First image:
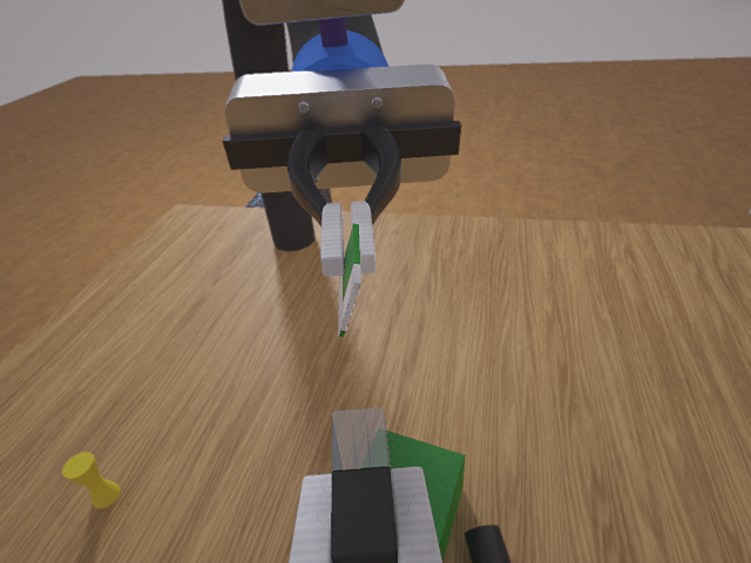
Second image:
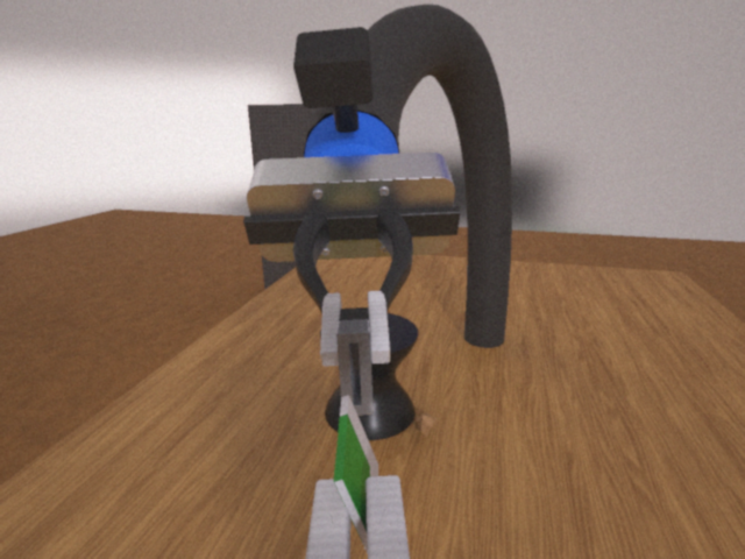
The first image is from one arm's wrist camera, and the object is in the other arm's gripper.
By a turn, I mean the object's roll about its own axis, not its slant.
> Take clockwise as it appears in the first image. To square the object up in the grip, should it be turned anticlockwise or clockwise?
Anticlockwise
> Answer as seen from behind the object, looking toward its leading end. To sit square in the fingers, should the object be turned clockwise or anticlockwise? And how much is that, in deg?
17° clockwise
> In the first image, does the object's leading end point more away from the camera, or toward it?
Toward
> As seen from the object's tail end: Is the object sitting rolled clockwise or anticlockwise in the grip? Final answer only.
Anticlockwise
